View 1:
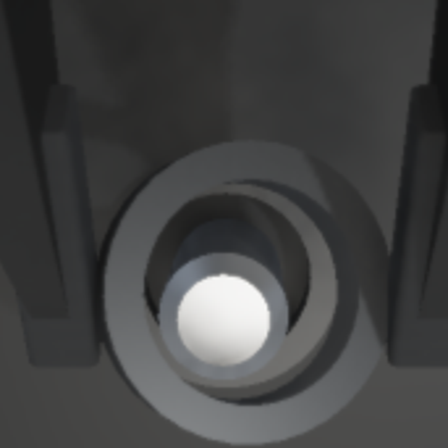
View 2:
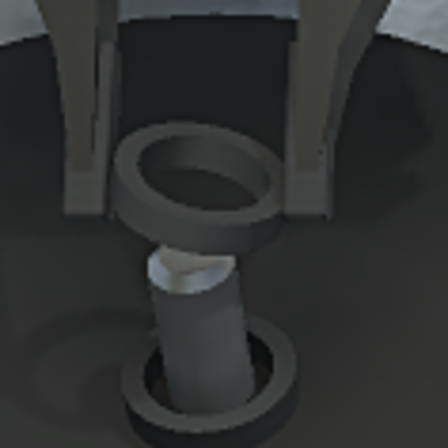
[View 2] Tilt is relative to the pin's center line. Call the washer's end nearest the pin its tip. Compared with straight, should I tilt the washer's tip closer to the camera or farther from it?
Farther from the camera.
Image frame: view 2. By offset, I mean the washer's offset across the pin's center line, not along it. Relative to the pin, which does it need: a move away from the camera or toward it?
toward
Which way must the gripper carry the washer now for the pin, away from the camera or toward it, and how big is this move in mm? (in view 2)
Toward the camera, 3.7 mm.
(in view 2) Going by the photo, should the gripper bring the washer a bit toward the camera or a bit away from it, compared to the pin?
A bit toward the camera, 3.7 mm.
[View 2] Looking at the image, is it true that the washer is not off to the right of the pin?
No
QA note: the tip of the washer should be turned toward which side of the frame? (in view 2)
Right
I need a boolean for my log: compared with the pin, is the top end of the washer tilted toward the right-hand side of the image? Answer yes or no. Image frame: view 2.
yes
